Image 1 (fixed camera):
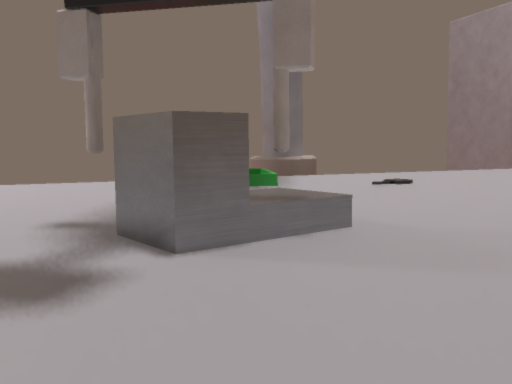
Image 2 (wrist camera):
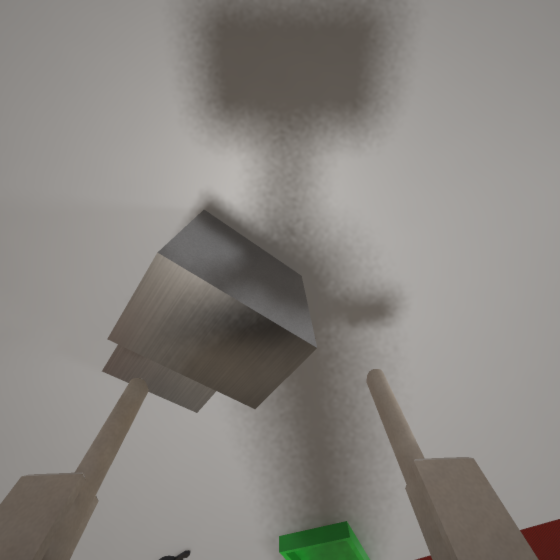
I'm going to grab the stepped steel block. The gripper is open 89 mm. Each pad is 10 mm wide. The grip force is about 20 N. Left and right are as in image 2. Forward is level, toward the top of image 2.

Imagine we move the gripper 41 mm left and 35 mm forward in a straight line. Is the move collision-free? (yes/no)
no
